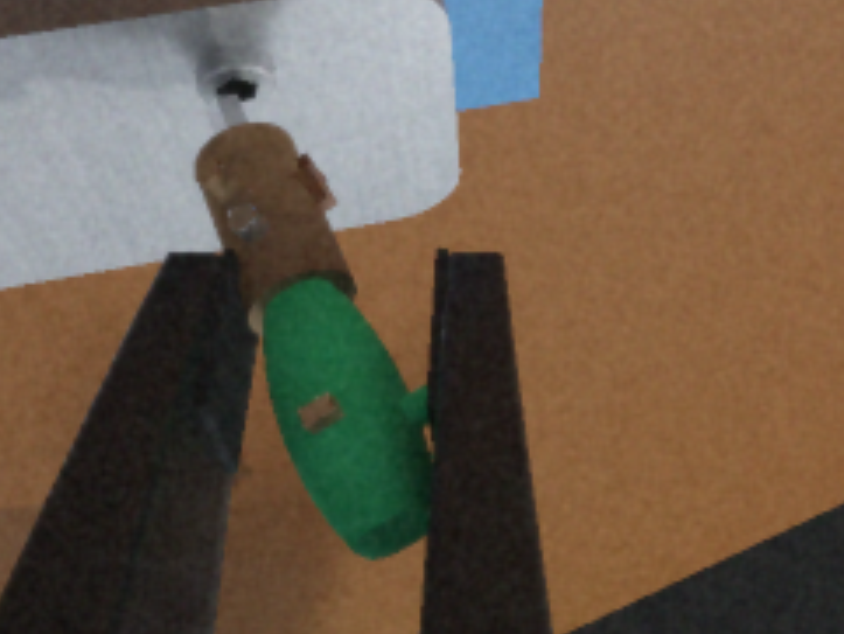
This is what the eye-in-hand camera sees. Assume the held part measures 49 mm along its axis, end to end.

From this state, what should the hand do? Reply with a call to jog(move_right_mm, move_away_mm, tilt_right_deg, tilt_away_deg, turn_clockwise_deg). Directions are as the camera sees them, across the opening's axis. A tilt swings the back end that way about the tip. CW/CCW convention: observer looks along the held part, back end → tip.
jog(1.4, 0.1, -13, 7, 18)
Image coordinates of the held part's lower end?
[224, 105]
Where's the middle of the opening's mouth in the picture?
[237, 91]
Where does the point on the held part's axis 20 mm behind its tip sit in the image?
[284, 255]
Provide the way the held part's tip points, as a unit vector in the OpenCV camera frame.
[-0.43, -0.69, 0.59]
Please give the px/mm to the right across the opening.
9.8
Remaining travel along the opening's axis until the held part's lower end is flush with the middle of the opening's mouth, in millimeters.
2 mm
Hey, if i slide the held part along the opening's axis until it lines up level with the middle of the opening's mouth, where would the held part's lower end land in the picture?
[223, 91]
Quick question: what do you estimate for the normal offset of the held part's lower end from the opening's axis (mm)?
1
